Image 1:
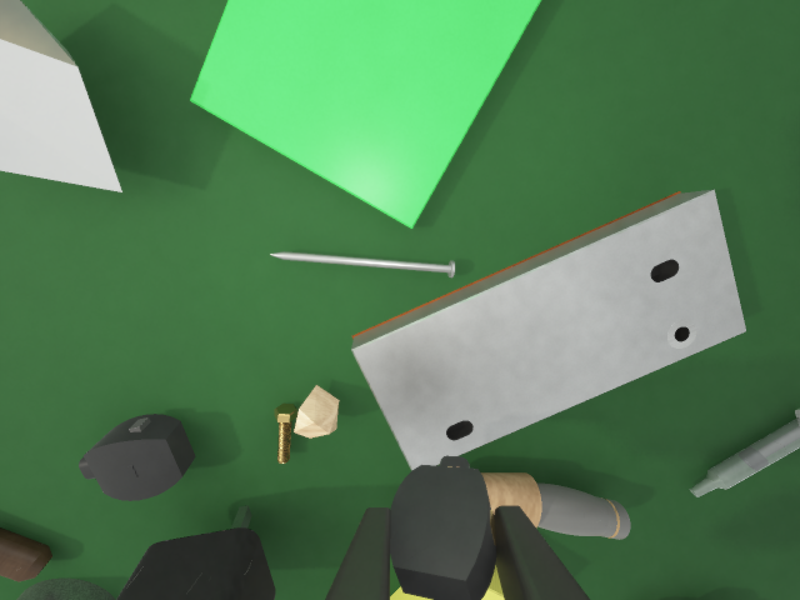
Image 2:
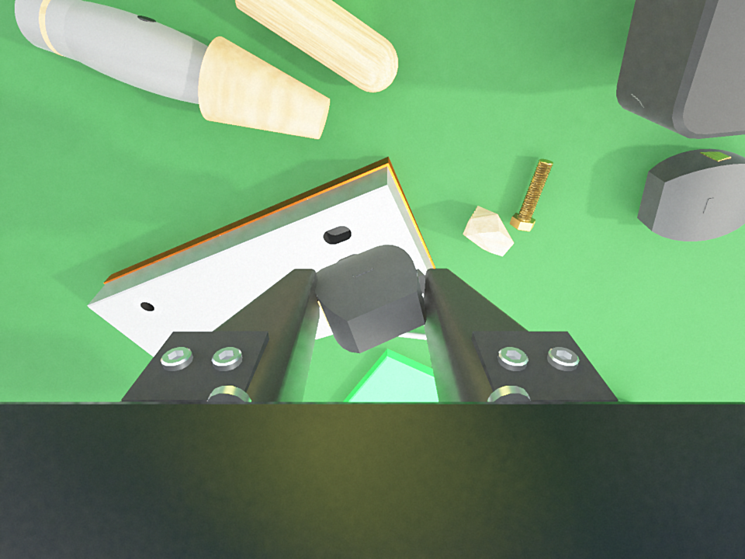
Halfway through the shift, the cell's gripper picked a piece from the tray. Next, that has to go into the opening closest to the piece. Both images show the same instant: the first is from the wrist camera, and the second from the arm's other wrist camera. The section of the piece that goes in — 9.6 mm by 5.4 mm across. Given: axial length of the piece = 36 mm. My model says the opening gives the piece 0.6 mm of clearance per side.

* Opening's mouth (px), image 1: x=459, y=430
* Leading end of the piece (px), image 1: x=455, y=462
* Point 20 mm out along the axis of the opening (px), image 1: x=474, y=467
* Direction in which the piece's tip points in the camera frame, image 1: [0.29, -0.39, 0.88]
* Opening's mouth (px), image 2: x=337, y=235
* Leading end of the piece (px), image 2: x=349, y=263
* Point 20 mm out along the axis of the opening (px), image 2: x=330, y=271
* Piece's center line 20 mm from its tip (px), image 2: x=368, y=292
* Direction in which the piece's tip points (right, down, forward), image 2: [-0.31, -0.44, 0.84]
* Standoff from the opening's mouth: 16.3 mm
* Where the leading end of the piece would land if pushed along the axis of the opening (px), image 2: x=352, y=234
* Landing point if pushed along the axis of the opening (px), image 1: x=445, y=432

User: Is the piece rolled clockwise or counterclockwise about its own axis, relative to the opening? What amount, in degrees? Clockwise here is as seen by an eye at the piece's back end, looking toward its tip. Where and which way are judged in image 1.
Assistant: 11° clockwise

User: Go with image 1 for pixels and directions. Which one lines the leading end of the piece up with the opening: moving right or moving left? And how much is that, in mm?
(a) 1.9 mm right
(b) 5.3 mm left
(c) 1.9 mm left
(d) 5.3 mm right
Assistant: d

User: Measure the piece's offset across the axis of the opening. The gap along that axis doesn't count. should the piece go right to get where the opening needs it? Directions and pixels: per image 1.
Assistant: yes

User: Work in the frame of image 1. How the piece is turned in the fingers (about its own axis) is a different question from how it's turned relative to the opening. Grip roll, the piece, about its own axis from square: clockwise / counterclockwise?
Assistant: Counterclockwise

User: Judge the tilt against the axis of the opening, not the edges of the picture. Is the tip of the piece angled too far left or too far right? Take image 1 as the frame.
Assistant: Too far right

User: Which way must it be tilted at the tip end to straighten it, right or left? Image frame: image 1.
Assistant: left

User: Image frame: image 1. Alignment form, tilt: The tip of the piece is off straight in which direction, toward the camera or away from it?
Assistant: The tip is off straight by 6° toward the camera.

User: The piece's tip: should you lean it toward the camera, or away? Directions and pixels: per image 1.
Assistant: away

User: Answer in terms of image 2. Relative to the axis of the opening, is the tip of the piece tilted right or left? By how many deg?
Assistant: 17° left

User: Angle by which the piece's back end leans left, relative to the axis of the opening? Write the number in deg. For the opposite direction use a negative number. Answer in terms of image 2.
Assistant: -17
